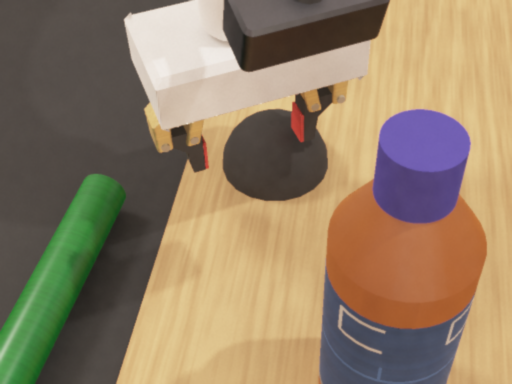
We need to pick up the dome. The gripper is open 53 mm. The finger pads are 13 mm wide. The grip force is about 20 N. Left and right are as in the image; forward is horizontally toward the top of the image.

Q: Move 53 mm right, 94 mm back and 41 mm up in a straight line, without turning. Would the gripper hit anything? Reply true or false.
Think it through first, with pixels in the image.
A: Path of the gripper's tip: (251, 147) to (372, 229)
Height above the table: 33 mm to 75 mm
After 99 mm, the body of the gripper hits the bottle at (380, 177).
Answer: true
